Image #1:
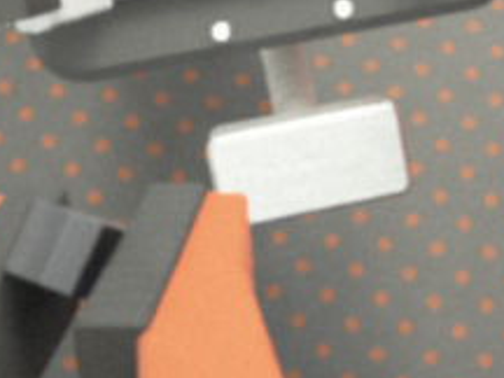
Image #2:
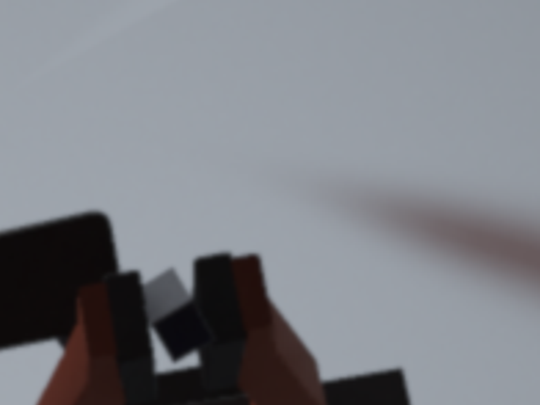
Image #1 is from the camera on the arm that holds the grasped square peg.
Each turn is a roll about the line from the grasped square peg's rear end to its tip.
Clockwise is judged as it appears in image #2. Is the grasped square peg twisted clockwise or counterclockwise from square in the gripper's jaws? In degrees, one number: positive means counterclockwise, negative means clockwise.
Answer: +21
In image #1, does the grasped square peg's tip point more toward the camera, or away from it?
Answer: Away
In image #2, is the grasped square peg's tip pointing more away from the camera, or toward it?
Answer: Toward
